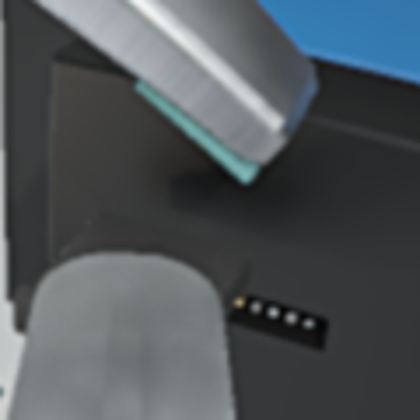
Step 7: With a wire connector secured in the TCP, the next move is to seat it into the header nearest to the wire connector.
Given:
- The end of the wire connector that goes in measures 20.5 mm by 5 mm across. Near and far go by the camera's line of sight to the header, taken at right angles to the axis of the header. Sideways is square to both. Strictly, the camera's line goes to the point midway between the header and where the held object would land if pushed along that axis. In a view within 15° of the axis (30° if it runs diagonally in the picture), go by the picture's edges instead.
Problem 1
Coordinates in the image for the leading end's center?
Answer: [174, 246]
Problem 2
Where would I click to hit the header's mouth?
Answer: [252, 313]
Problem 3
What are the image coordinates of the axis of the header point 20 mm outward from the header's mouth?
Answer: [194, 398]
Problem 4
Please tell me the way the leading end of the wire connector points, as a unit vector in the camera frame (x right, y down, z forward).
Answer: [0.42, -0.57, 0.71]
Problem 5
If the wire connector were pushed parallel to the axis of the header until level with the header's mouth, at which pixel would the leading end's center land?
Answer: [196, 221]
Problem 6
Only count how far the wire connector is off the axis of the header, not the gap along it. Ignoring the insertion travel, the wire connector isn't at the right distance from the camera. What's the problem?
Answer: It's too close to the camera.
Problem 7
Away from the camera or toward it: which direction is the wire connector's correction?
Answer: Away from the camera.
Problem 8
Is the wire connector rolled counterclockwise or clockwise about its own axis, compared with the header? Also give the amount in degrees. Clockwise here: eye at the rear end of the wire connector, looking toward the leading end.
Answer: 0°
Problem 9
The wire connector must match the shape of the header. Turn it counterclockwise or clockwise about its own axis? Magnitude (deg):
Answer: 0°
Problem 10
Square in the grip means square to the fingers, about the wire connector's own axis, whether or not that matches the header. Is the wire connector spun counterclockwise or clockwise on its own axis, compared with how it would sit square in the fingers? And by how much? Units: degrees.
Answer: 0°
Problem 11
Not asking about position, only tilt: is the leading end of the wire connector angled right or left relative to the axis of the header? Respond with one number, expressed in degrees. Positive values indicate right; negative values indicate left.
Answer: -1
